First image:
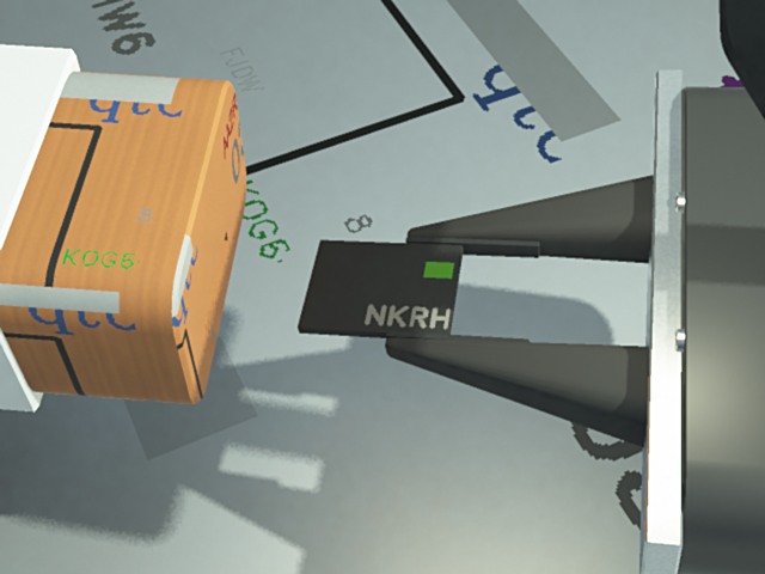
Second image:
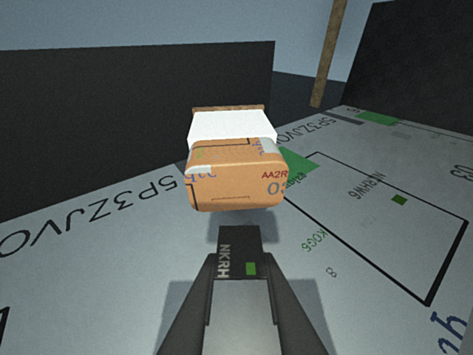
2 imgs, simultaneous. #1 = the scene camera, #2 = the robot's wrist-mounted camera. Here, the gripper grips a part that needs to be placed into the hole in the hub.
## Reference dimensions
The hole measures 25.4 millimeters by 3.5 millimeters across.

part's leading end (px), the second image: (239, 226)
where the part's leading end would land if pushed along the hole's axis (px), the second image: (236, 203)
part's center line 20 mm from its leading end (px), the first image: (400, 289)
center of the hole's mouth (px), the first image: (217, 281)

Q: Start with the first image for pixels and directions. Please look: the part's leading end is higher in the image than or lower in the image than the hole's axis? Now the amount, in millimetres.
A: 0.7 mm higher

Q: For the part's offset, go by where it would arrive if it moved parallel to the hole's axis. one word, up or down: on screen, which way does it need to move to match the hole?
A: down

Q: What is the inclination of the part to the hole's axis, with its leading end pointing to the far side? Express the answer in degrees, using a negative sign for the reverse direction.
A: 10

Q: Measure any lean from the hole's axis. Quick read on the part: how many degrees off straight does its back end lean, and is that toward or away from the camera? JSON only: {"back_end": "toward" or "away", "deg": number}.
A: {"back_end": "toward", "deg": 10}
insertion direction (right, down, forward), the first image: [-1.00, -0.07, 0.04]
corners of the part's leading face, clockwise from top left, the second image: (219, 225), (259, 224), (259, 227), (219, 227)
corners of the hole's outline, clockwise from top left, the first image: (226, 230), (228, 240), (207, 335), (204, 326)
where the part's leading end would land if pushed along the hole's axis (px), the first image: (222, 279)
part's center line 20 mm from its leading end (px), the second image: (239, 255)

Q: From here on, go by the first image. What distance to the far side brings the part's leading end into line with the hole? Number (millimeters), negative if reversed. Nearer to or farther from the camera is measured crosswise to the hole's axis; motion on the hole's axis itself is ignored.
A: -5.8
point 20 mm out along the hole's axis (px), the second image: (232, 223)
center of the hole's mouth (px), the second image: (230, 199)
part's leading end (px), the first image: (309, 285)
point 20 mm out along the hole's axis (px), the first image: (310, 288)

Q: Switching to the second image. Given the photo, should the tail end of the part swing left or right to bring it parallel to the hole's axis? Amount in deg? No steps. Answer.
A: 4° right

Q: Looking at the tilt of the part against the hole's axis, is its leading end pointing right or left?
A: right
